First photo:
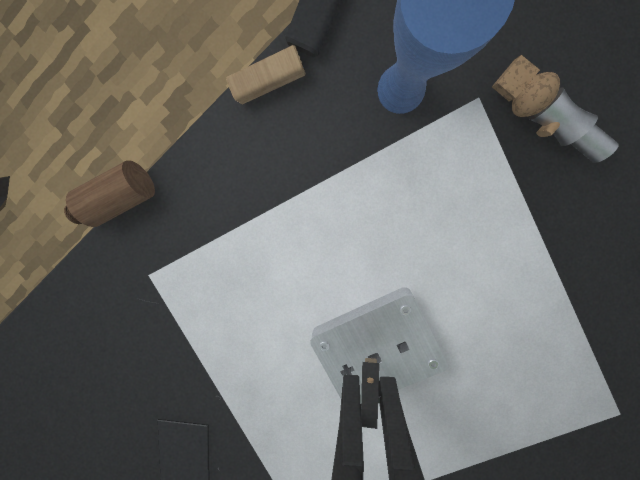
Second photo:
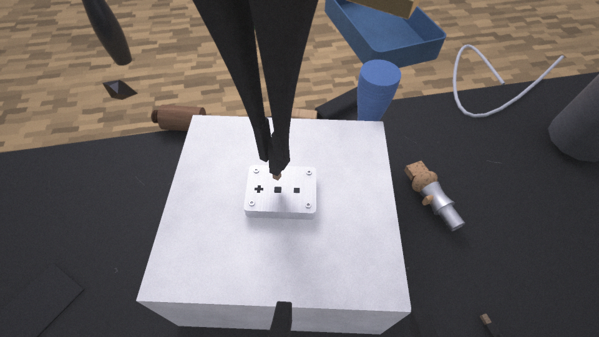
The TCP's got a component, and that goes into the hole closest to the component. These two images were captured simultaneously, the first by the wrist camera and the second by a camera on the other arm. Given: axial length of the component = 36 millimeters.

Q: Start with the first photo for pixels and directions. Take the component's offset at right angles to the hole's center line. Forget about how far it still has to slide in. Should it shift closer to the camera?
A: No
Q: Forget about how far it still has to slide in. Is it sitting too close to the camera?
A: Yes
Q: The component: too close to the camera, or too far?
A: Too close
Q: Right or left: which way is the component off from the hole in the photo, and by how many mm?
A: Left, 1.8 mm
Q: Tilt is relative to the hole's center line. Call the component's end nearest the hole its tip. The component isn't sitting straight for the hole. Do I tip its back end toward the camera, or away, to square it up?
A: Away
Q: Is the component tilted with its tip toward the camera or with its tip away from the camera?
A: It's tilted 5.2° with its tip away from the camera.
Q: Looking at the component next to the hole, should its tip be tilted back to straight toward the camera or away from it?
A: Its tip should be tilted back toward the camera.
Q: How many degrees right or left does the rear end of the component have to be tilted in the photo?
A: 3.5° right.
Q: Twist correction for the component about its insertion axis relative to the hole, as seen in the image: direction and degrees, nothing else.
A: counterclockwise 28.2°
